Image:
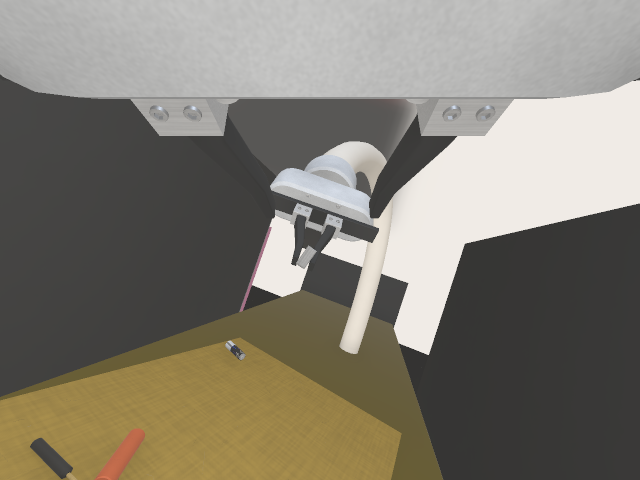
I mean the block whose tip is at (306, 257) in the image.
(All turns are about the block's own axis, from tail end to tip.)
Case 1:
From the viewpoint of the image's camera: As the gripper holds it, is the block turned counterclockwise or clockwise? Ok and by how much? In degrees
Clockwise, 16 degrees

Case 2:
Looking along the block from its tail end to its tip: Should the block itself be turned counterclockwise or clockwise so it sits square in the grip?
Clockwise

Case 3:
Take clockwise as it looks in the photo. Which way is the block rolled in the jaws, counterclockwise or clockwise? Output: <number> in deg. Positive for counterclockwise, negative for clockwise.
-16

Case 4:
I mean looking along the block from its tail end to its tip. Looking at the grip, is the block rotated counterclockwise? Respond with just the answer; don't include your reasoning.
Yes
